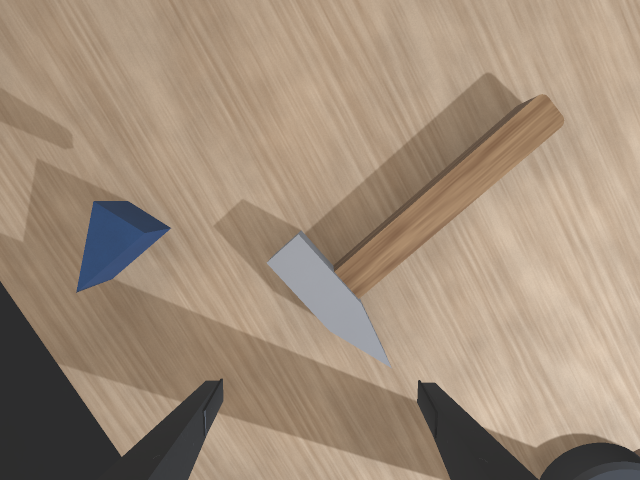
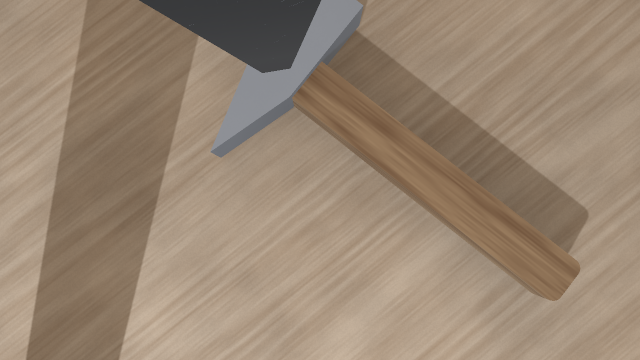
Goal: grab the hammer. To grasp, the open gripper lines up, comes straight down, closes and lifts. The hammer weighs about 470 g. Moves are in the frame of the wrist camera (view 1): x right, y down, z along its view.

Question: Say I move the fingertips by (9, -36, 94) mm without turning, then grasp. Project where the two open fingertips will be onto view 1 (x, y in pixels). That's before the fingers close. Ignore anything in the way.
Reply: (282, 262) and (385, 263)

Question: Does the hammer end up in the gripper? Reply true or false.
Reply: false

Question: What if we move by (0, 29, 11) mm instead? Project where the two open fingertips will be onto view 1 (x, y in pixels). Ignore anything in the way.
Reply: (232, 452) and (408, 454)

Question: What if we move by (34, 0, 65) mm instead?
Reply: (322, 332) and (442, 333)

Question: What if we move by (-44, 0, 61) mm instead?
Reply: (176, 334) and (298, 335)

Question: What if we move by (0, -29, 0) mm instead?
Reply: (223, 301) and (417, 303)
